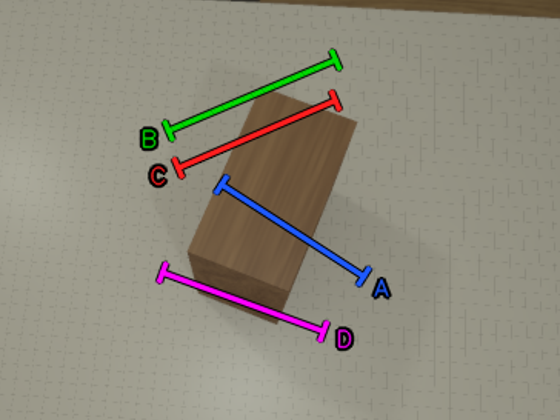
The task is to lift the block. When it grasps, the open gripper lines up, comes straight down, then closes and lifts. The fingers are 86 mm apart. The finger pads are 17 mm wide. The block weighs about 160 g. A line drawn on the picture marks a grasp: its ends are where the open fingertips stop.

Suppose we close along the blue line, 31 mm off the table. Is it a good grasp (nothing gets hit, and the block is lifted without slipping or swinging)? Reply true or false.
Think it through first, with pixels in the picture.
Open fingertips: [221, 184] and [363, 276]
Way in: clear.
The fingers overlap it by 36 mm from their tips.
Width at the pads: 48 mm
Once gripped, the pads press on it about 5° from head-on.
Weight: about 160 g
Center of mass: [269, 216], 1 mm horizontally from the middle of where it's gripped
The pads can hold that.
Answer: true
